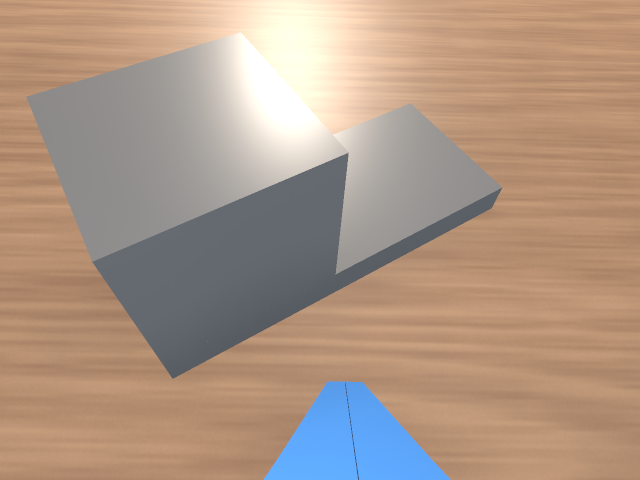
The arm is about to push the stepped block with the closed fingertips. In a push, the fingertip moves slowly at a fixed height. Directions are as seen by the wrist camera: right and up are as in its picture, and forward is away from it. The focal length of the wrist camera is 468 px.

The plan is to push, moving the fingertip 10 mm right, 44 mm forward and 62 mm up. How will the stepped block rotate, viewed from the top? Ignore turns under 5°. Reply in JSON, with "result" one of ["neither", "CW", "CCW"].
{"result": "CCW"}
